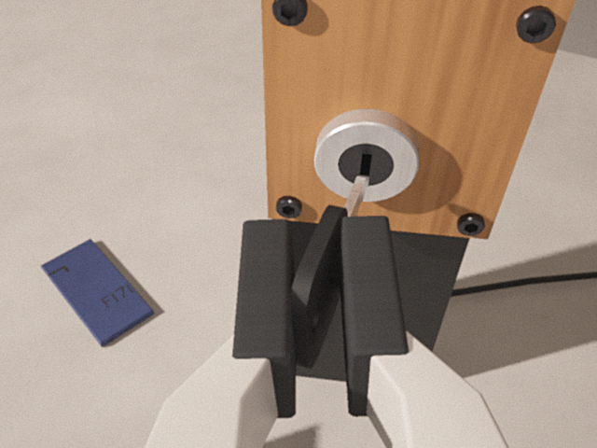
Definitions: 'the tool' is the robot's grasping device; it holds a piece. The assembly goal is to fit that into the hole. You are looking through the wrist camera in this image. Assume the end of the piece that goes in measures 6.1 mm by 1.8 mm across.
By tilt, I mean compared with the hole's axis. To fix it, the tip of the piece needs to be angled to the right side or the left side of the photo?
It needs to be angled to the left side.
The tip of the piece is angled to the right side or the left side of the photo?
It is angled to the right side.
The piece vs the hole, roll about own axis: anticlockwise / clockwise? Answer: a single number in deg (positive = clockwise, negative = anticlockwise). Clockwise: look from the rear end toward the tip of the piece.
-3
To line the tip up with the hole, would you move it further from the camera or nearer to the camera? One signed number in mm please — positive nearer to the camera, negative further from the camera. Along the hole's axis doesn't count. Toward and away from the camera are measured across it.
0.0
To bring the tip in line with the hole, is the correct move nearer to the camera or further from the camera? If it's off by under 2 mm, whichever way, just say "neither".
neither
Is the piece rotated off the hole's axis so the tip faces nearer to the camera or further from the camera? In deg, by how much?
1° further
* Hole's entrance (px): (365, 165)
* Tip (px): (364, 179)
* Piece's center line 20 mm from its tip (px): (337, 245)
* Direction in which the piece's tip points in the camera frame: [0.34, -0.67, 0.66]
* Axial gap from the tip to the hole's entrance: 4.5 mm
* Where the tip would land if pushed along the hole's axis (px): (365, 165)
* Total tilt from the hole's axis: 12°
